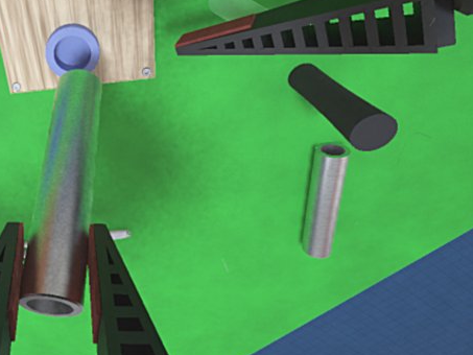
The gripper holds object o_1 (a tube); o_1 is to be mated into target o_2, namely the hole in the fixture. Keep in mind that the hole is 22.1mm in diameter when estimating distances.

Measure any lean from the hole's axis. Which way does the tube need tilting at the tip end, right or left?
Left
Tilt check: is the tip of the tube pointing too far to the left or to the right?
right
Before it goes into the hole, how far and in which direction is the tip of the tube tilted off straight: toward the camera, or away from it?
20° toward the camera
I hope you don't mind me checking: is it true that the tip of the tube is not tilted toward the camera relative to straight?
No
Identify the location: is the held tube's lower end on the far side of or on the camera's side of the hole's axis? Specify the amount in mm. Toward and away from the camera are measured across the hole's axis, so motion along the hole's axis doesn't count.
0.5 mm to the far side
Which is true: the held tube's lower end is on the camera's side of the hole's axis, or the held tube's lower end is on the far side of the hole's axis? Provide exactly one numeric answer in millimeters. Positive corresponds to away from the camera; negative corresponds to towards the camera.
0.5
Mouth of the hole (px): (72, 54)
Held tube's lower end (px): (79, 86)
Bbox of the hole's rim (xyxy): [53, 35, 91, 72]
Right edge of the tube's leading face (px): (101, 88)
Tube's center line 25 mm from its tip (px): (74, 125)
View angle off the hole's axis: 19°
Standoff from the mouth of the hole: 46.0 mm
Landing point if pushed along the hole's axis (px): (80, 55)
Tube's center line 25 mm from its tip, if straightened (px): (78, 109)
